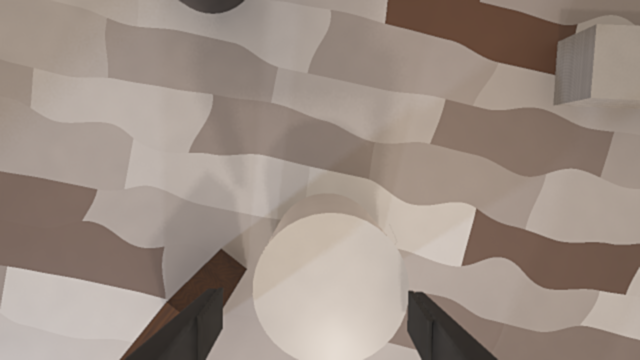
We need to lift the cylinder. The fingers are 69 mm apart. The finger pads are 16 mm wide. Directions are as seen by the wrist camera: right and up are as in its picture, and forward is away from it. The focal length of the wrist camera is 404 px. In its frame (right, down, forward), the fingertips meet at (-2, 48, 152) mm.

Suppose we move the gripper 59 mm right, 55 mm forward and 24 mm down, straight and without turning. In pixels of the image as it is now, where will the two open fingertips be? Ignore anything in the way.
(364, 320) and (498, 322)

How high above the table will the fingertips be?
33 mm

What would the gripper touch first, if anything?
The cylinder

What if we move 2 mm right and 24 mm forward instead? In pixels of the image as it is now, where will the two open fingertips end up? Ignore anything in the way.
(241, 290) and (400, 292)

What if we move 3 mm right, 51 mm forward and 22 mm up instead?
(254, 232) and (391, 234)

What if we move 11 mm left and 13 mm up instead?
(194, 273) and (378, 276)

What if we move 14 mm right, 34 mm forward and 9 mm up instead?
(271, 263) and (421, 266)
